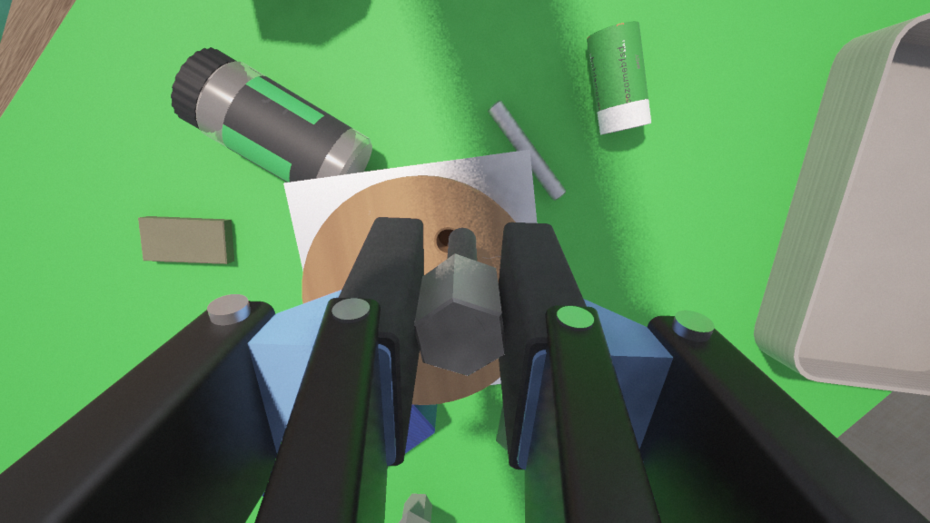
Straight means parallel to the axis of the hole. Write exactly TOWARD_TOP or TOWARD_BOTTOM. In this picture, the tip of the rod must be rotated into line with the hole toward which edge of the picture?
TOWARD_BOTTOM
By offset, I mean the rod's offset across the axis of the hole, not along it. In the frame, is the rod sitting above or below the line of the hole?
Above
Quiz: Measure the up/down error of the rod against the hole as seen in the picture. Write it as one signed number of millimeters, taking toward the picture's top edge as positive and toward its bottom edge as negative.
+3.5 mm
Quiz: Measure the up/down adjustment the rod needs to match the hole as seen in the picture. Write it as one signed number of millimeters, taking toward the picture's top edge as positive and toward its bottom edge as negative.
-3.5 mm
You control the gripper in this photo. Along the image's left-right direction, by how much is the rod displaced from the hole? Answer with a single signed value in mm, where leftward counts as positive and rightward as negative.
-4.0 mm
